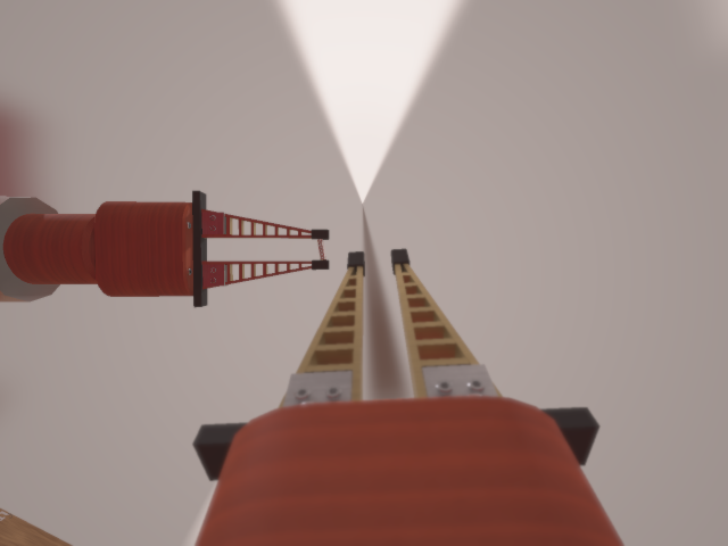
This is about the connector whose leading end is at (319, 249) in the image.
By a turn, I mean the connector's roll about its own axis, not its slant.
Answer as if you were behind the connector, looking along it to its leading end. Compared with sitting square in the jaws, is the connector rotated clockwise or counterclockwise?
clockwise

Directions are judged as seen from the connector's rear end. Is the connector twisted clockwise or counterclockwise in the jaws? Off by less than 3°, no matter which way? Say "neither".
clockwise

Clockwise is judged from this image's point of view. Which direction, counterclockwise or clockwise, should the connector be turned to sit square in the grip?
clockwise
